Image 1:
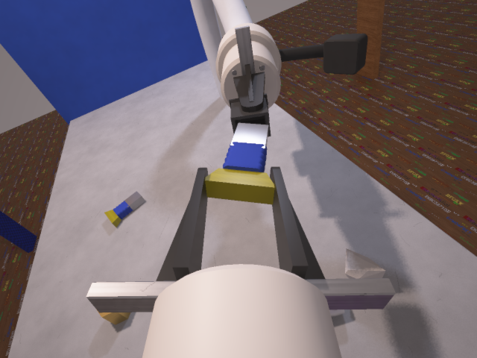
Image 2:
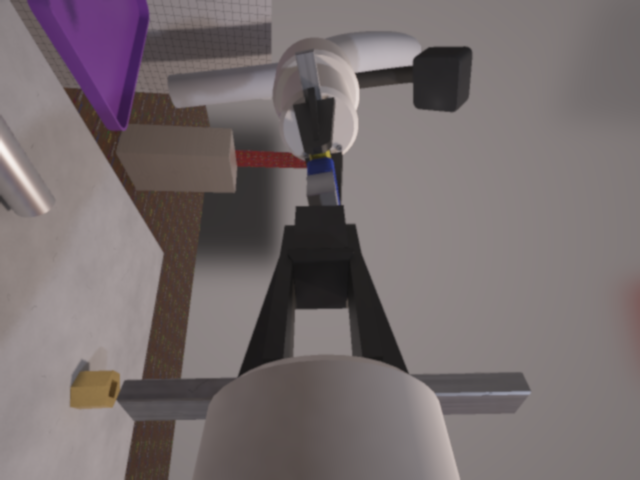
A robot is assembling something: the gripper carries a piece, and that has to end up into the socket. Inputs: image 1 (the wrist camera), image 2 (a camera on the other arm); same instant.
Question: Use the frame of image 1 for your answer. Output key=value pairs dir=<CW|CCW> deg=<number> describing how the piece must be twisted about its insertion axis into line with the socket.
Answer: dir=CCW deg=9

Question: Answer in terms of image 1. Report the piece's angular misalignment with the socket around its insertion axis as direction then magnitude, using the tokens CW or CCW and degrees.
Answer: CW 9

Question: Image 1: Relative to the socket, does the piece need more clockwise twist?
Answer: No.

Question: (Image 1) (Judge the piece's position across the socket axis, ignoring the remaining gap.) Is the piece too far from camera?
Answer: No

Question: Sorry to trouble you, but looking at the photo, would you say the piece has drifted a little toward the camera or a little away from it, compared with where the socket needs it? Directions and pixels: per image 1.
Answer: toward

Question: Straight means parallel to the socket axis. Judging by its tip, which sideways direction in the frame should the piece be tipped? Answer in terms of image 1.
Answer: Left

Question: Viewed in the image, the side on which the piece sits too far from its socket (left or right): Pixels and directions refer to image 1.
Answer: Right

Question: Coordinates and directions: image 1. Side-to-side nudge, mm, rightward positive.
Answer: -1 mm
